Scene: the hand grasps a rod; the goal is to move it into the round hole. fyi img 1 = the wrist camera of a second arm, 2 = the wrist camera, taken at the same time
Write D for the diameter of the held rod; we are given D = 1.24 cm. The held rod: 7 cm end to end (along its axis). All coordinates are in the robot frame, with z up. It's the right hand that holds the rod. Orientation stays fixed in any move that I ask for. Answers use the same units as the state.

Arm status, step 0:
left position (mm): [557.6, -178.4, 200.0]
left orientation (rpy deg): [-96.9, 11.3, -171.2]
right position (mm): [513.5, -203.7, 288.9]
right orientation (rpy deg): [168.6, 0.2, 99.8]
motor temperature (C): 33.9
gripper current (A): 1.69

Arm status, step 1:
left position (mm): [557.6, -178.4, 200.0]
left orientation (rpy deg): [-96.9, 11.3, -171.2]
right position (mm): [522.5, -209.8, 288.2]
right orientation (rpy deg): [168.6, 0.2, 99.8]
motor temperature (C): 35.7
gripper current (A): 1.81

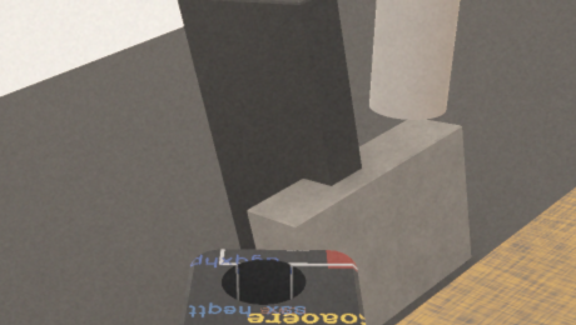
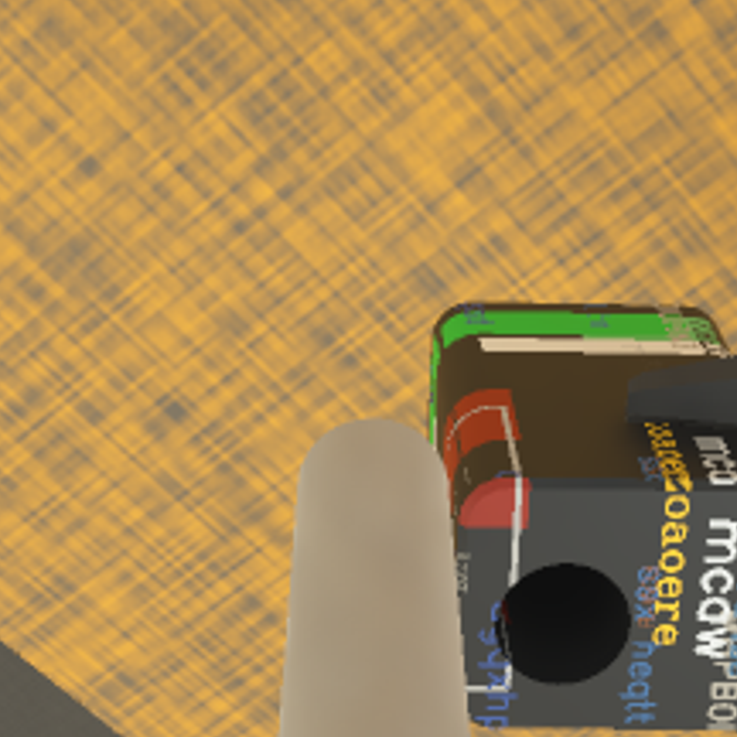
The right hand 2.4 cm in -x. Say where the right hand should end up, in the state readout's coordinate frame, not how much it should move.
[498.5, -209.8, 288.2]

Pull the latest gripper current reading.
1.81 A
